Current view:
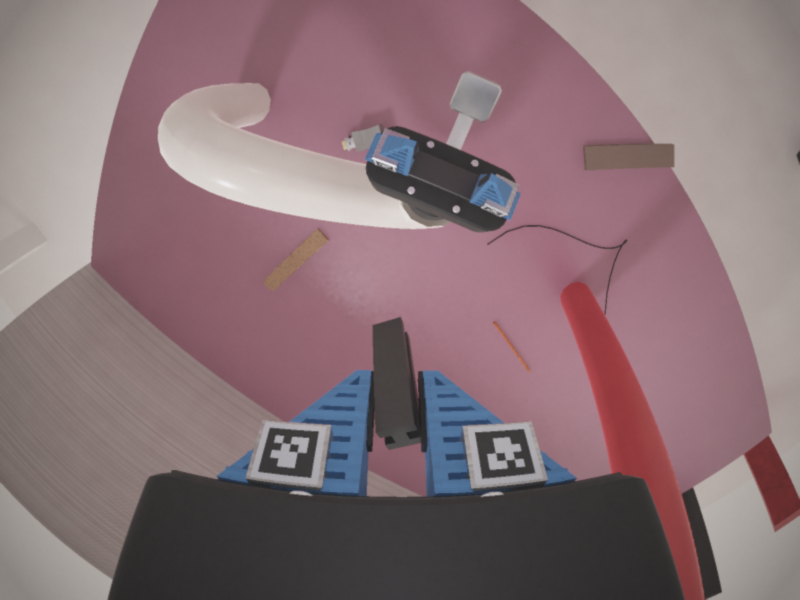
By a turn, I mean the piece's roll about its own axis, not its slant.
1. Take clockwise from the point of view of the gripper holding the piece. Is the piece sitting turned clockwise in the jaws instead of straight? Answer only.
no

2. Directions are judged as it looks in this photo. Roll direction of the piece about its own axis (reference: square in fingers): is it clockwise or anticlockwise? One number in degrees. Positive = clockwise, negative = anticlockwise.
-18.2
